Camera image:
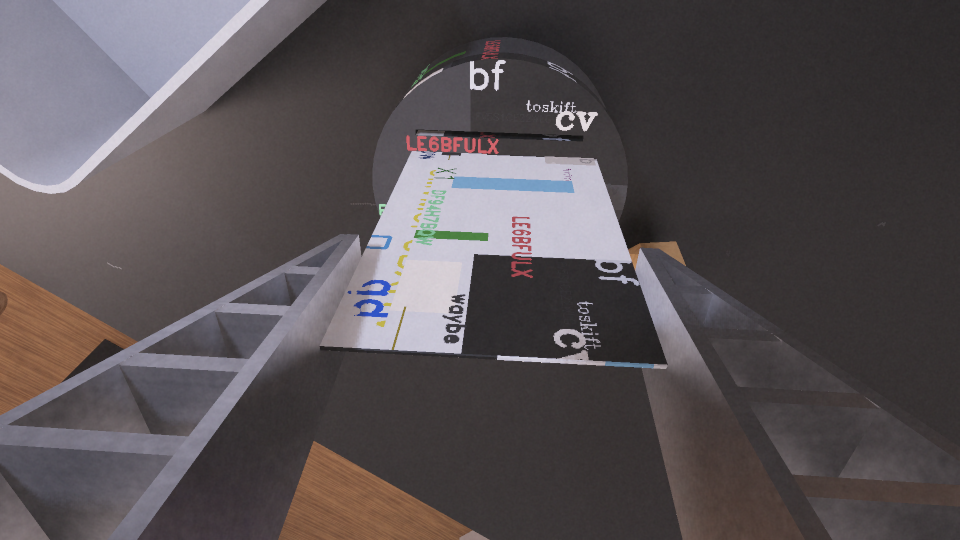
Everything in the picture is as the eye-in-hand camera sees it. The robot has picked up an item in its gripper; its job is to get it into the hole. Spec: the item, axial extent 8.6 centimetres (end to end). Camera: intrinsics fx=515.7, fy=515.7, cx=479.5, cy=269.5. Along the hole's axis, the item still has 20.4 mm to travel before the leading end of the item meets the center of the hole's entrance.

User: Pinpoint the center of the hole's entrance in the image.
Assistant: x=498, y=135
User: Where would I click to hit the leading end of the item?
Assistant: x=503, y=155
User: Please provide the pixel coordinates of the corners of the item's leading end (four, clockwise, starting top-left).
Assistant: x=416, y=151, x=591, y=157, x=590, y=160, x=416, y=153
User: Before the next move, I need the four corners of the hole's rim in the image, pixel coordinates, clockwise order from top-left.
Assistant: x=416, y=129, x=582, y=135, x=581, y=141, x=417, y=135
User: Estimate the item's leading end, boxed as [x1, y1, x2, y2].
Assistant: [416, 151, 591, 160]
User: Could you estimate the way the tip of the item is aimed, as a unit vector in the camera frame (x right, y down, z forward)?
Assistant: [0.06, -0.55, 0.83]
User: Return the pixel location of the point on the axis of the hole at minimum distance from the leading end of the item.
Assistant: x=496, y=158
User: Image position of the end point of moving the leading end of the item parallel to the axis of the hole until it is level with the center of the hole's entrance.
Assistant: x=504, y=133
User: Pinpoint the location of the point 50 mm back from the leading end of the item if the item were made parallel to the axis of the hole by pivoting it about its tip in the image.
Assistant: x=497, y=241
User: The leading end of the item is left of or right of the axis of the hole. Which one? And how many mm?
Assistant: right, 1.8 mm
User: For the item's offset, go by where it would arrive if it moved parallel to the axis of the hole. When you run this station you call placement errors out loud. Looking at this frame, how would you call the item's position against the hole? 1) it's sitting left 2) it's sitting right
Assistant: 2
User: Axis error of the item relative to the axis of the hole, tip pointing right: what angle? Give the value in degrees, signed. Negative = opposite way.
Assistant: 0
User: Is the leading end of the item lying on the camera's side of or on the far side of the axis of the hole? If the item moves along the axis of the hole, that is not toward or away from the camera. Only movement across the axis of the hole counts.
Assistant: camera's side
